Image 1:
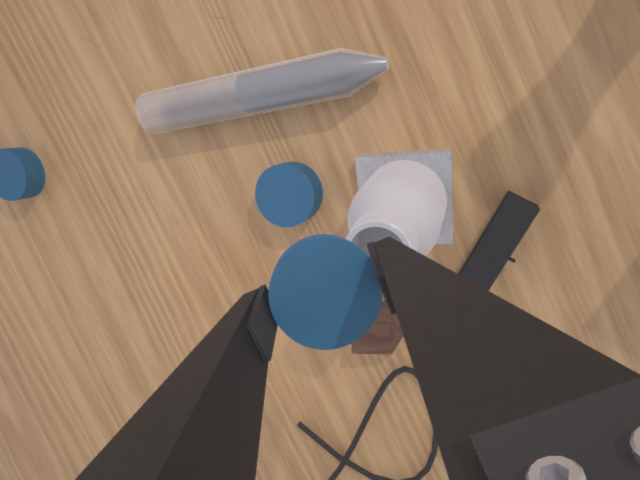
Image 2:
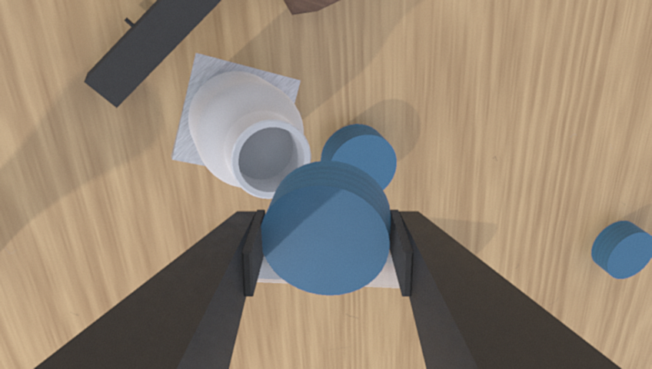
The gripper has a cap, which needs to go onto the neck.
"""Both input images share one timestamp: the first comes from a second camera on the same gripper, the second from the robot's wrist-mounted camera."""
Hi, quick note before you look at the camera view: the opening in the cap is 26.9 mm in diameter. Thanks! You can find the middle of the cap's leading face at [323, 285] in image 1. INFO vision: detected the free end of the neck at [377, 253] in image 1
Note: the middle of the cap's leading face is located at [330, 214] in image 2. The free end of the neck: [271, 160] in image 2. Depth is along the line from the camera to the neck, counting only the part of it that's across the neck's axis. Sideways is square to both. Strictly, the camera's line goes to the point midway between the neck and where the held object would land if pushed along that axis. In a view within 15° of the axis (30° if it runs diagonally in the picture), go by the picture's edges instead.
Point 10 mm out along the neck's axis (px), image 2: [279, 169]
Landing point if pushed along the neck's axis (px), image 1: [350, 244]
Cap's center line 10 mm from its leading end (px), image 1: [325, 291]

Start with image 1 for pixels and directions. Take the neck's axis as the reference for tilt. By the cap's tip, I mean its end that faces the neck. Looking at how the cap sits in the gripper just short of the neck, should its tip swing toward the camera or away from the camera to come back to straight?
Its tip should swing 25° toward the camera.
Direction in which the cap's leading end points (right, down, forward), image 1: [-0.04, -0.08, 1.00]
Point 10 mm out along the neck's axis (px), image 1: [371, 265]
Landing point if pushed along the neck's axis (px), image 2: [297, 177]
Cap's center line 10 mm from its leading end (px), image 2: [325, 234]

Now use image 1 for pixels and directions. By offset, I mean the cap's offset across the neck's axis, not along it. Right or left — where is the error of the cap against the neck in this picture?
Left

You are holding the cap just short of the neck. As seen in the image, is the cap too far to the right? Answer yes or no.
No

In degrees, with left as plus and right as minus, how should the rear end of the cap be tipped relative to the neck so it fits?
+9°

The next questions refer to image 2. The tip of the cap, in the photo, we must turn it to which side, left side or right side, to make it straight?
left

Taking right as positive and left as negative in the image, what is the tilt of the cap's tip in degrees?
25°

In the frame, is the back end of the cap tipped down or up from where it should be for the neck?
down
